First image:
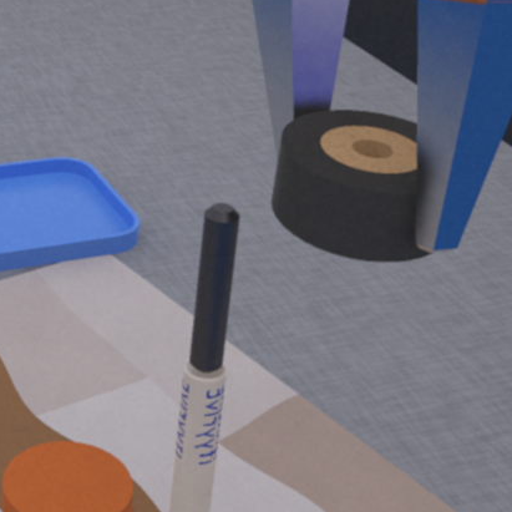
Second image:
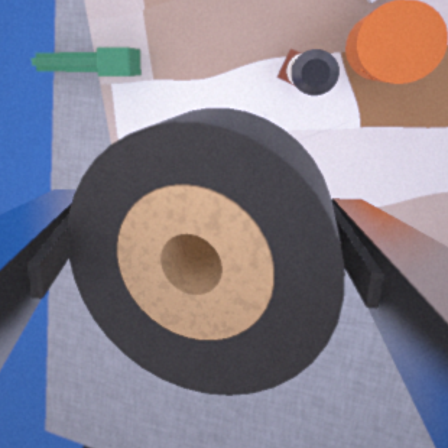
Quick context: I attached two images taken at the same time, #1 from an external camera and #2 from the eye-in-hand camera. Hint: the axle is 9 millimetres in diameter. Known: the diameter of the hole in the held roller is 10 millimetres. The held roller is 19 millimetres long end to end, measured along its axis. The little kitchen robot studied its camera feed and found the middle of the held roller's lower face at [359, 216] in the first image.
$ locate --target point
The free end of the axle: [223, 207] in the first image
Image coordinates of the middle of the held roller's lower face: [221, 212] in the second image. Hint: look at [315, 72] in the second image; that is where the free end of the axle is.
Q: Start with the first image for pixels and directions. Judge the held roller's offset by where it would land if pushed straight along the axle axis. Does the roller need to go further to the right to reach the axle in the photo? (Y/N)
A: N
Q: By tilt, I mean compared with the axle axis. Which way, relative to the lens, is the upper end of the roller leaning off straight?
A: Toward the lens
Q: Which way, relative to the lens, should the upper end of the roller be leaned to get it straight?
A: Away from the lens
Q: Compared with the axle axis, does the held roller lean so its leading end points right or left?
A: left
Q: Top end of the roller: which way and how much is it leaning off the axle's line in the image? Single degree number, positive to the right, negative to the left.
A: 2°
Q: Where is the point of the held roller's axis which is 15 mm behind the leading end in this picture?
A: [369, 163]
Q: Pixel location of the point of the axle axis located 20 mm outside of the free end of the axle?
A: [230, 135]
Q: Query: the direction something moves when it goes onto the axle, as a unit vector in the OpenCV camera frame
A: [-0.05, 0.91, 0.41]
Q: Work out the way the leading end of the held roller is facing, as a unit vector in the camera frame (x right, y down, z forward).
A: [-0.07, 0.89, 0.45]
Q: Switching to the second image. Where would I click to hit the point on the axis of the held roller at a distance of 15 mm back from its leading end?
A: [198, 250]
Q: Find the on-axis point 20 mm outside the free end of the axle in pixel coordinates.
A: [327, 74]
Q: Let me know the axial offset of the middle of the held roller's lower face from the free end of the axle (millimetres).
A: 1.0 mm
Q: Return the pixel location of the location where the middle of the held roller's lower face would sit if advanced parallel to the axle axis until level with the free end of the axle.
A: [222, 210]
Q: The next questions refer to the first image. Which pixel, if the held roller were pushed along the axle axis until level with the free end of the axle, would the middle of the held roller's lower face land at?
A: [358, 220]
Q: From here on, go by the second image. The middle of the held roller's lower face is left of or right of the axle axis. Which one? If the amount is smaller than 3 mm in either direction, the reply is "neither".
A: left
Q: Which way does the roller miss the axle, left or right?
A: left
